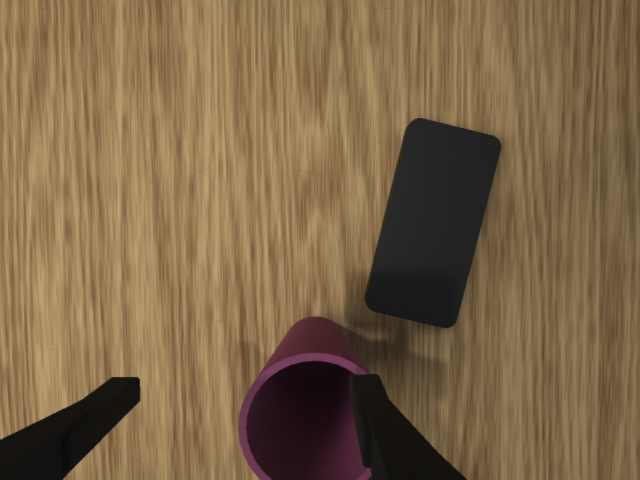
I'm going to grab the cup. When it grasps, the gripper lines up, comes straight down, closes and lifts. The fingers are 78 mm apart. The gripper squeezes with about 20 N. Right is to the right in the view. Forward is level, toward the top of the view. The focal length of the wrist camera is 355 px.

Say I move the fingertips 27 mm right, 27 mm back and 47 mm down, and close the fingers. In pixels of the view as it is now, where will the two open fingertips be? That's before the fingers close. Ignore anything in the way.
(240, 398) and (393, 397)

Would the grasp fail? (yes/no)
no

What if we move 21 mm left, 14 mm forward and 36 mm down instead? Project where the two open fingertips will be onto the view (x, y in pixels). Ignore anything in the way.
(133, 325) and (298, 324)
